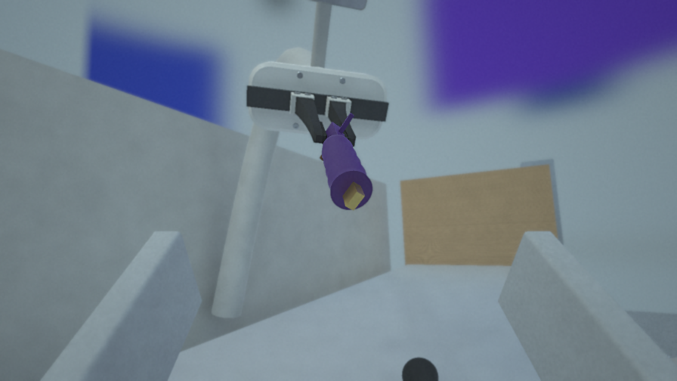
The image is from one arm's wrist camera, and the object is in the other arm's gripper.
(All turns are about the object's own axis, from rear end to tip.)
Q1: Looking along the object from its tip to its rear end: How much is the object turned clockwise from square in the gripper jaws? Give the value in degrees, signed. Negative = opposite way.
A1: 27
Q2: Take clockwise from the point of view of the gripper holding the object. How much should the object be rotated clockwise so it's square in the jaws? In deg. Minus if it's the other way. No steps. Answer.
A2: 27
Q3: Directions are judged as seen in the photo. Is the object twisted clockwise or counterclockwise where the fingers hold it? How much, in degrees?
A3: clockwise, 27°
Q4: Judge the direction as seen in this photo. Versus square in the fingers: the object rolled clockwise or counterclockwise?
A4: clockwise
